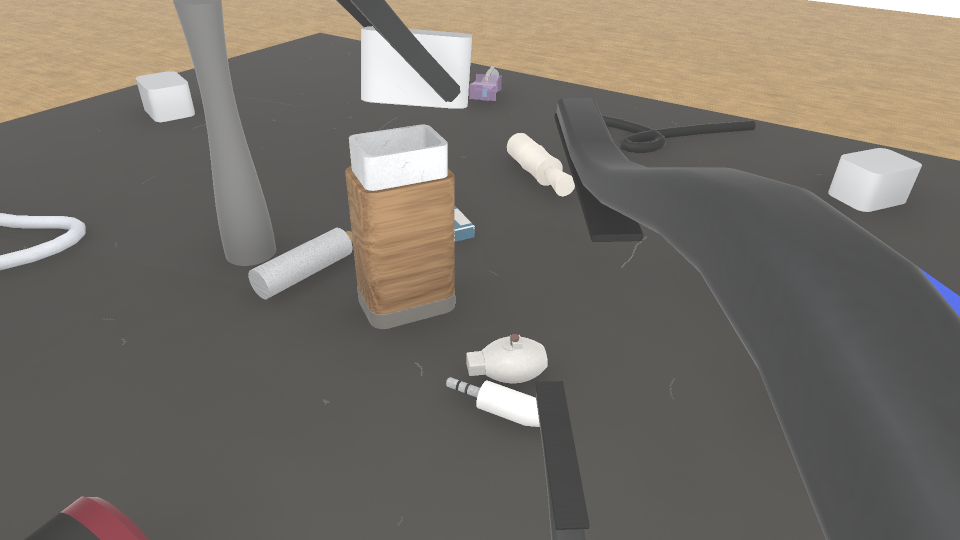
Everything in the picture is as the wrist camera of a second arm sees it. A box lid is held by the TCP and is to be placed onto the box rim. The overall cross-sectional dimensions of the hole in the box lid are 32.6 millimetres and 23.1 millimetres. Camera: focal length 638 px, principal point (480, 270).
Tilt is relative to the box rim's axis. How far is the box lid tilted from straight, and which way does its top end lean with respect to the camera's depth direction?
10 degrees, top end away from the camera
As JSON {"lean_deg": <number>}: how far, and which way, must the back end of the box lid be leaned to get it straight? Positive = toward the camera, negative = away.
{"lean_deg": 10}
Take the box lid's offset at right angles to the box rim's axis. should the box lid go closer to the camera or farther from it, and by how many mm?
closer to the camera, 3 mm
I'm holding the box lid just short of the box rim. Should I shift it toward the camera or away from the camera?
I should shift it toward the camera.
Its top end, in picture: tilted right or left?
right
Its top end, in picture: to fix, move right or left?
left
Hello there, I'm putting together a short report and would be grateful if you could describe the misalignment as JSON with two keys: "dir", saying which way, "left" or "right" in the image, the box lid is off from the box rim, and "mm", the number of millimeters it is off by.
{"dir": "right", "mm": 7}
